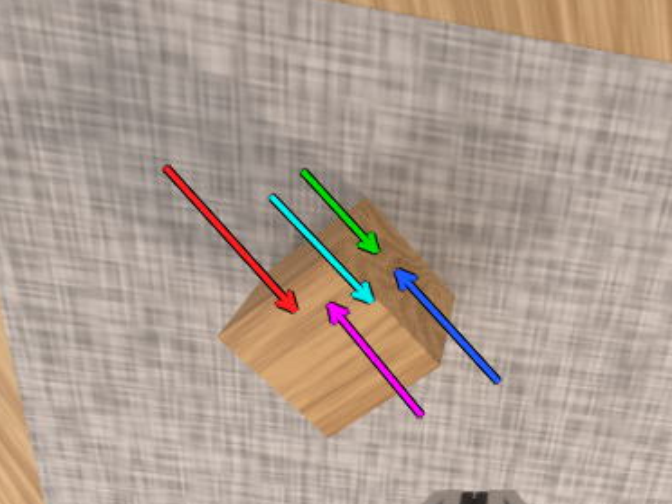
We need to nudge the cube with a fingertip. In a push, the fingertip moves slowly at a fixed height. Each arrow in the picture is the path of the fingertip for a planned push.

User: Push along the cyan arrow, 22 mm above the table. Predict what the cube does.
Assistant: It slides, and turns clockwise by about 35° (seen from above).
